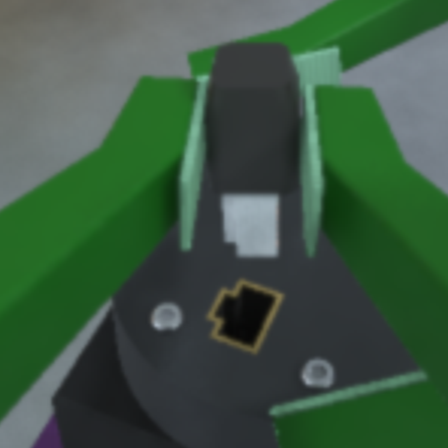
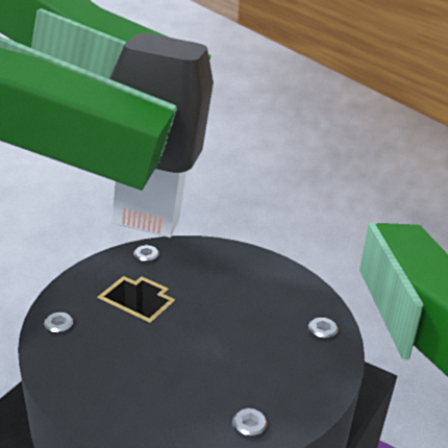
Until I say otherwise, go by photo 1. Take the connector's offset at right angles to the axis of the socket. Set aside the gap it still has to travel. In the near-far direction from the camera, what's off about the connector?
It's too far from the camera.
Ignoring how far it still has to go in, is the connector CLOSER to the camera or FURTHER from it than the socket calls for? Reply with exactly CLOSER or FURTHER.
FURTHER
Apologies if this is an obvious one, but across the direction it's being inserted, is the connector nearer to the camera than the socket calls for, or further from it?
further
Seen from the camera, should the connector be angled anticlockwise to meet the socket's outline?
No
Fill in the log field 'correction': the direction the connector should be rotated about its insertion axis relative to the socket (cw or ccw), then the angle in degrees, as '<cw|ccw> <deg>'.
cw 20.1
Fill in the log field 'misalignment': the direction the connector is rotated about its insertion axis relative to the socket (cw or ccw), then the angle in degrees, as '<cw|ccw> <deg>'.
ccw 20.1
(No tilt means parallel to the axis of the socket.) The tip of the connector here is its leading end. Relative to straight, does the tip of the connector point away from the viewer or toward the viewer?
toward
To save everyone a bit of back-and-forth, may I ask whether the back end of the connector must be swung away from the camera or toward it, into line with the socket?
Toward
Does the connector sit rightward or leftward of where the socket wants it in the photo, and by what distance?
Rightward, 1 mm
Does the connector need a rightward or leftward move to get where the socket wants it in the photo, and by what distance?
Leftward, 1 mm
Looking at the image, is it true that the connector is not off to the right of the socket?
No
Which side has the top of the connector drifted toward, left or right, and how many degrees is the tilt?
Left, 4.3°
